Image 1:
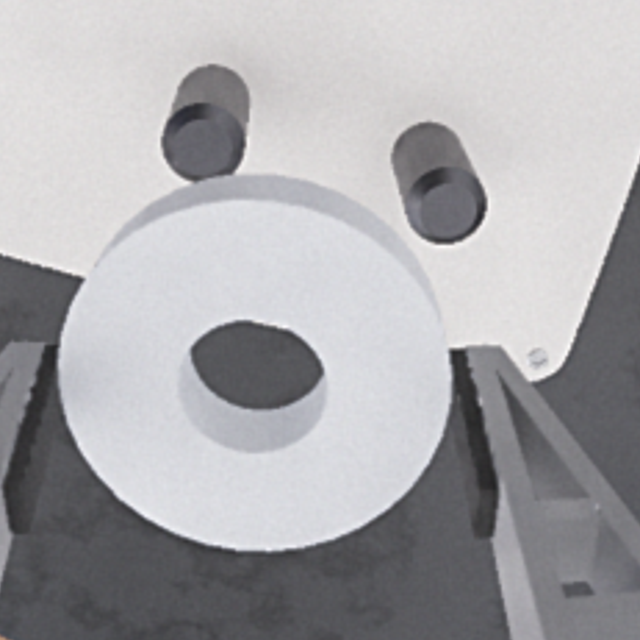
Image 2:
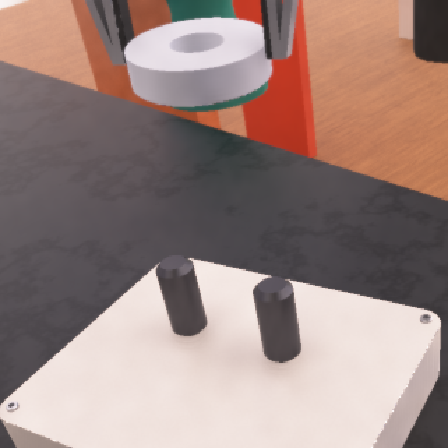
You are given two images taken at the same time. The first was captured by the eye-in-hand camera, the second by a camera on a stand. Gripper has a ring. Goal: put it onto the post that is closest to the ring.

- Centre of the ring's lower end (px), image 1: (259, 348)
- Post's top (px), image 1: (202, 148)
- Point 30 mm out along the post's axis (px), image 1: (186, 221)
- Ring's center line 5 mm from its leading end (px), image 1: (255, 371)
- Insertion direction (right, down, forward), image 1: [-0.01, -0.20, 0.98]
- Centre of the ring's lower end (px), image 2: (202, 76)
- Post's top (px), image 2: (272, 284)
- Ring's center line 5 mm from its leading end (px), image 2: (199, 56)
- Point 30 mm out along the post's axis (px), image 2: (258, 197)
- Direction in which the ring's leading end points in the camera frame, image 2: [0.07, 0.74, 0.67]
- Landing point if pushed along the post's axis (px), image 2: (242, 283)
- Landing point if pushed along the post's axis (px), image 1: (267, 148)

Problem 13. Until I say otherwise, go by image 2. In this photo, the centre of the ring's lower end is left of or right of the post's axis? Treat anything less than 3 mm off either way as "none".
Left

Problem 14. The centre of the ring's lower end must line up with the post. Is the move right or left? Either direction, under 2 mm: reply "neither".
Right

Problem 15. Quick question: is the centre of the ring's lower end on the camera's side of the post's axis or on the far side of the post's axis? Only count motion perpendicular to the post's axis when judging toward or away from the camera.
Far side

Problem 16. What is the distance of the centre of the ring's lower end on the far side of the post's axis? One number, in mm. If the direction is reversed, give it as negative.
3.5

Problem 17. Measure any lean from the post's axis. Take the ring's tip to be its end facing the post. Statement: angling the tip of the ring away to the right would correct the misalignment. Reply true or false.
true

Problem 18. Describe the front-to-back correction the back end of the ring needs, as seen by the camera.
Leaning away from the camera

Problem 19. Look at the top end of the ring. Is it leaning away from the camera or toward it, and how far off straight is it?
Toward the camera, 3 degrees
